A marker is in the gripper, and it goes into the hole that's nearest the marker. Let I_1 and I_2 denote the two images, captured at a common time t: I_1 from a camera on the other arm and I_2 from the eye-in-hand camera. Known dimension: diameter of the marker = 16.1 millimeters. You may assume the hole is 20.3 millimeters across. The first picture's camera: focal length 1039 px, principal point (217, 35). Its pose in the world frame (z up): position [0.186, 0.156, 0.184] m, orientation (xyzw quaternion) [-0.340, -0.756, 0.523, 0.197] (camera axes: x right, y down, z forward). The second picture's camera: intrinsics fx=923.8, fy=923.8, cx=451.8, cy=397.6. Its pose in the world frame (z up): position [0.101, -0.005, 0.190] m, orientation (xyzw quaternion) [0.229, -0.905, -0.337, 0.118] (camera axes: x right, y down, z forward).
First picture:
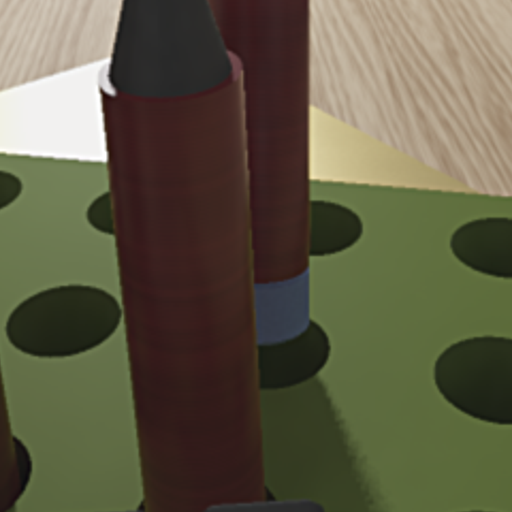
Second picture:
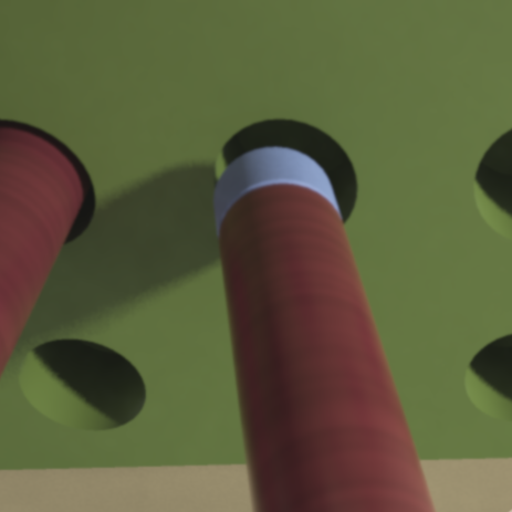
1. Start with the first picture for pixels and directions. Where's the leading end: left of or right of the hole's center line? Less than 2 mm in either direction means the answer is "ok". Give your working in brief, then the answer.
Leading end at (260, 324), hole at (269, 347)
Gap along the axis ≈ 5.4 mm
Pushed straight in, it lands at (261, 351)
Its miss has a component of 7.8 px left
Scale that way ≈ 6.03 px/mm
Offset = 7.8 / 6.03 = 1.3 mm
Answer: ok
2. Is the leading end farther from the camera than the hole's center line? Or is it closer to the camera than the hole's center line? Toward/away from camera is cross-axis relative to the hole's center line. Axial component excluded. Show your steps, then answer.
The first picture: leading end at (260, 324), hole at (269, 347)
The second picture: leading end at (273, 198), hole at (286, 186)
Let g be the gap along the axis, d the offset away from the first picture's camera, and s the offset to the right in the first picture
s ≈ -1.3 mm
In the first picture it looks 3.6 mm out along the axis: 0.78 g + 0.63 d = 3.6
In the second picture it looks -1.5 mm across the axis (right is positive): 0.88 d + 0.47 s = -1.5
Solving: g = 5.4 mm, d = -1.0 mm
Answer: Closer
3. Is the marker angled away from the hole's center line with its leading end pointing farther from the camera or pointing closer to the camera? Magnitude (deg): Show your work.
Leading end at (260, 324)
50 mm back along its center line: (257, 24)
If it were straight, that would be at (245, 42)
The difference has a component of 23.3 px farther from the camera
At about 2.5 px/mm, that's 23.3 / 2.5 = 9.3 mm
Its tail end leans asin(9.3 / 50) = 11° that way, so its leading end points closer to the camera
Answer: Closer, 11°
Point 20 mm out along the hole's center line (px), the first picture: (264, 244)
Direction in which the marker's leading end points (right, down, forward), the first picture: [0.01, 0.98, 0.20]
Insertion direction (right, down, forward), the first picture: [0.06, 0.93, 0.37]
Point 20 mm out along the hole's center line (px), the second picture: (274, 263)
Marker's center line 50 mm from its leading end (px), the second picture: (328, 445)
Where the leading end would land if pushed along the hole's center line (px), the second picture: (276, 179)
